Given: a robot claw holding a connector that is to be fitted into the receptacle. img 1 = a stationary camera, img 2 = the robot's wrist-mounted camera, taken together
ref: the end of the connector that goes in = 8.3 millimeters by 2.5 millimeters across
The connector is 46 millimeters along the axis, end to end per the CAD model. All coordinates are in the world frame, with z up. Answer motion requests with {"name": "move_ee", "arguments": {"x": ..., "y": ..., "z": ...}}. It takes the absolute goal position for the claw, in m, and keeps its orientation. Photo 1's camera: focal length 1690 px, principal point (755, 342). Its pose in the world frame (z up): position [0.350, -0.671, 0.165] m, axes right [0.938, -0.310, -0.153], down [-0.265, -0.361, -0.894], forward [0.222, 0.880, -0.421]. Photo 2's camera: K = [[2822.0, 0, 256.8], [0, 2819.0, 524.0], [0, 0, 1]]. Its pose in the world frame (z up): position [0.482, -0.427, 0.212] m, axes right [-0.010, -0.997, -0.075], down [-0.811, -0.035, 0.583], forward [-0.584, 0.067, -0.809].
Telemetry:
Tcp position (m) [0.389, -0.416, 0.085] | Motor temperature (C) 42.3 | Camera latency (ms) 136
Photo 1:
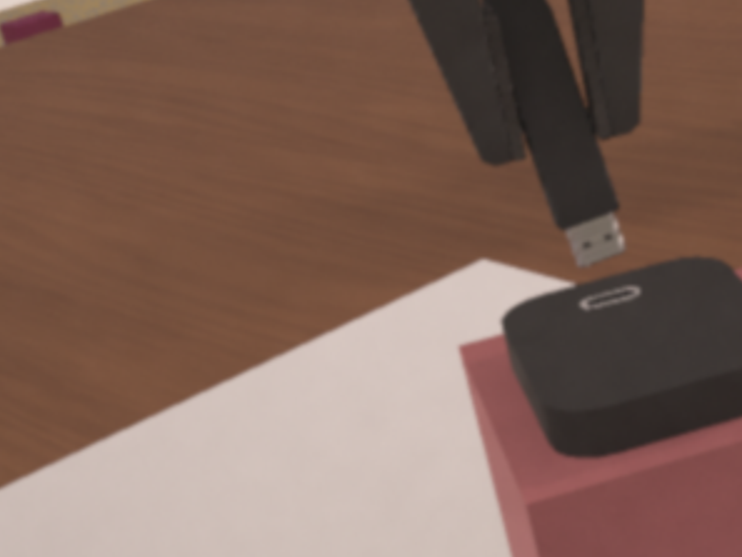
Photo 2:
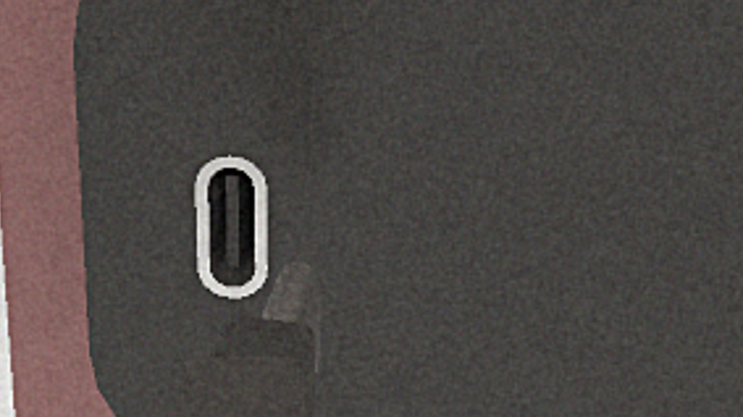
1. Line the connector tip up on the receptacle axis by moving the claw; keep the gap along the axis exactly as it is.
{"name": "move_ee", "arguments": {"x": 0.390, "y": -0.411, "z": 0.085}}
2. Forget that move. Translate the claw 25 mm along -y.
{"name": "move_ee", "arguments": {"x": 0.389, "y": -0.441, "z": 0.085}}
